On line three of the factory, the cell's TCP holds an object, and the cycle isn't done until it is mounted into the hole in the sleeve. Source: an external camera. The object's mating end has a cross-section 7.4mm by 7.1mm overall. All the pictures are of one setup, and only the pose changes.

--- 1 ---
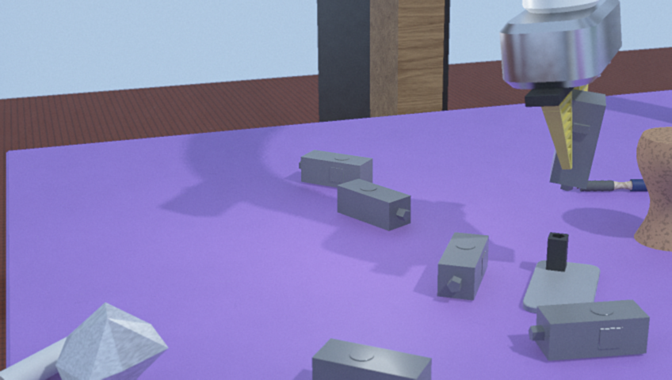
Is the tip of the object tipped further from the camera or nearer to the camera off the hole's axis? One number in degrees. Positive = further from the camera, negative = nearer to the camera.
4.9

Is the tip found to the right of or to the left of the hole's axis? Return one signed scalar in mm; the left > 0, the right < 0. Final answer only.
-2.4

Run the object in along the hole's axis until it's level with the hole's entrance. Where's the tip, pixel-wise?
x=562, y=236

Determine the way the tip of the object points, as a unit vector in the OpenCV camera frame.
[-0.11, 0.90, 0.43]

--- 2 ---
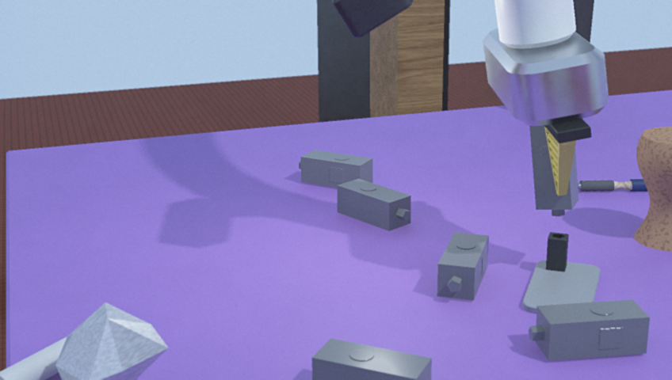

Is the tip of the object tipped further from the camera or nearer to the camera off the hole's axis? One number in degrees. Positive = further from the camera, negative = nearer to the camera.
-3.5

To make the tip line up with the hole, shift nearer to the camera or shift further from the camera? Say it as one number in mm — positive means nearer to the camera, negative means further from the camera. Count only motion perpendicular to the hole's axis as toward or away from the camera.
2.5

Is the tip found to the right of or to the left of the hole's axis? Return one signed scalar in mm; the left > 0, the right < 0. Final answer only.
0.8

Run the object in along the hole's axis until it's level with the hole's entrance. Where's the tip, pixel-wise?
x=557, y=234

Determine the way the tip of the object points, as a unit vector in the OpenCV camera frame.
[0.12, 0.96, 0.24]

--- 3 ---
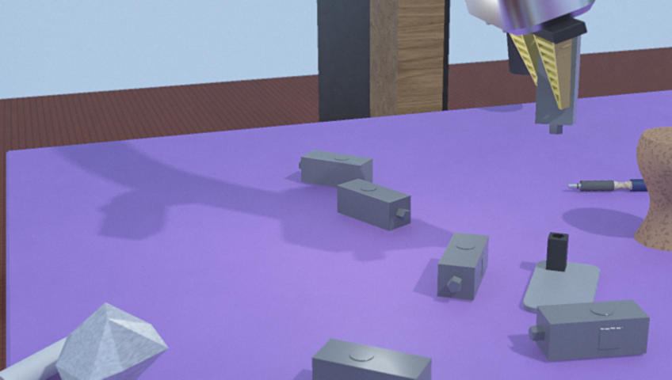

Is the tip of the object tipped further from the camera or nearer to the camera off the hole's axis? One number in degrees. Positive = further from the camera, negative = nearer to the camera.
-9.0

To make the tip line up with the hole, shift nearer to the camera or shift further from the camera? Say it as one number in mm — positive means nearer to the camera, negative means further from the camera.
0.1

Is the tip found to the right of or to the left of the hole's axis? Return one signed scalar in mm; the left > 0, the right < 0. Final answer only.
5.2

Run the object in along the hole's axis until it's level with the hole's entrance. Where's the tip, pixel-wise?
x=549, y=235

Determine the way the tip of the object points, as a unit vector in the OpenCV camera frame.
[-0.02, 0.98, 0.17]

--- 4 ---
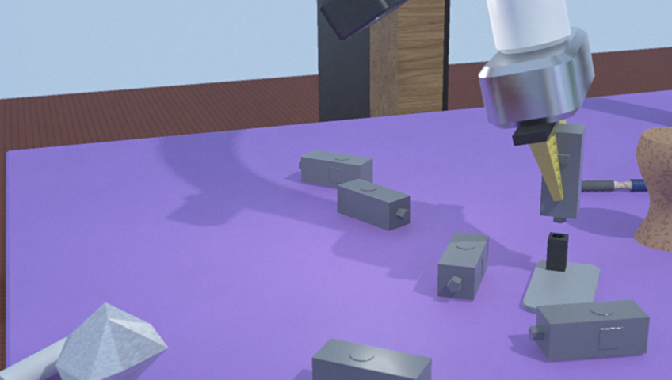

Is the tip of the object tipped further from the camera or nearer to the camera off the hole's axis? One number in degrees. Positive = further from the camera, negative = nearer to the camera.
0.0

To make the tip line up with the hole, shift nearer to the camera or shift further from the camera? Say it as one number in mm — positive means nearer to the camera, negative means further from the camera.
0.0

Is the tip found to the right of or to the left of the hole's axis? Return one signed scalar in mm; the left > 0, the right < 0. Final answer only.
0.0

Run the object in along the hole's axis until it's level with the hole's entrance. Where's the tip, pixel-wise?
x=558, y=235

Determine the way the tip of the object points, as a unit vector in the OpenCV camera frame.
[0.01, 0.95, 0.32]
